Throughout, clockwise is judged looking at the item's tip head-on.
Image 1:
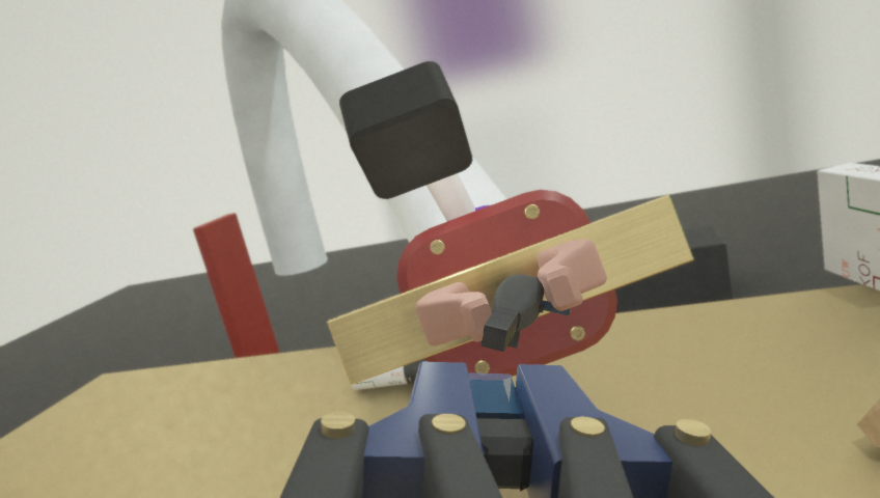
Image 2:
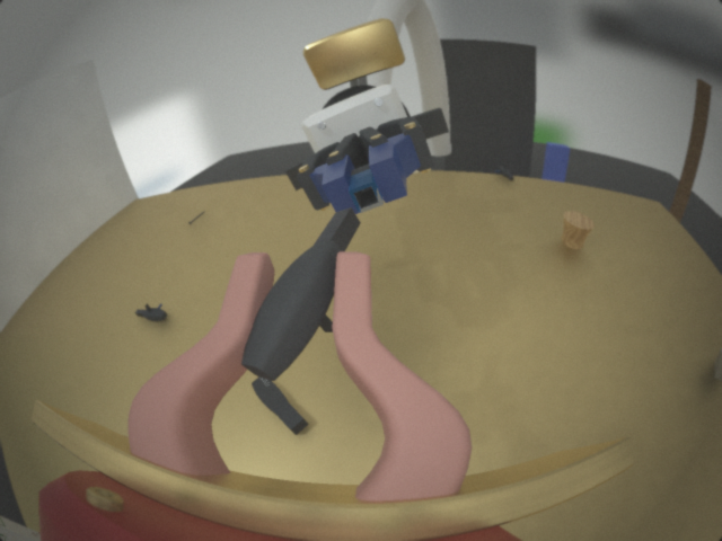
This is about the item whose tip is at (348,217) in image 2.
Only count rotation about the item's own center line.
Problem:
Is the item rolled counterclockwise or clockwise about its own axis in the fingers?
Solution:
Clockwise
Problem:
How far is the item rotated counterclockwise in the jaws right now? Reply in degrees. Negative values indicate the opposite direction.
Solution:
-30
